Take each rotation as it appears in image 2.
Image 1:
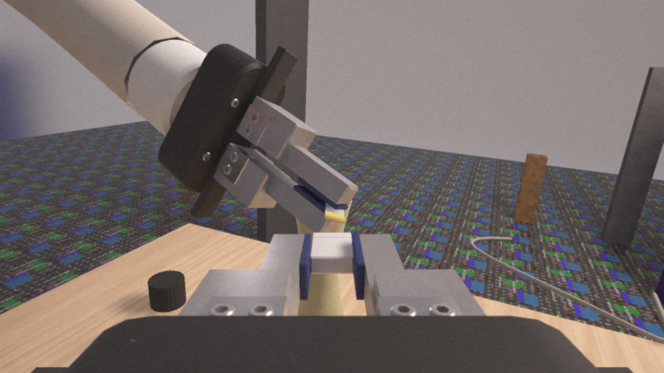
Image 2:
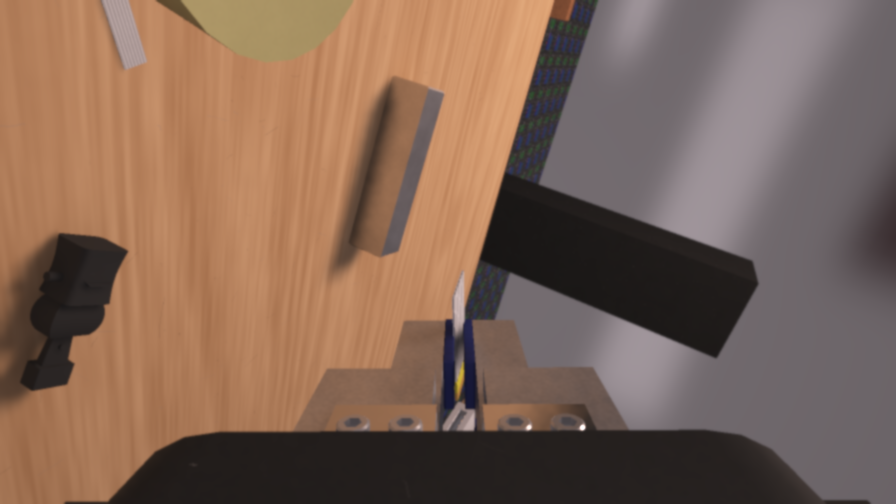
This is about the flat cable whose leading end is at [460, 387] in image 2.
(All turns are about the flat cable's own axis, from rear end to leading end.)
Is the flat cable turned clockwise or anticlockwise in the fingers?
clockwise

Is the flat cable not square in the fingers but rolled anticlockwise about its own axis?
no
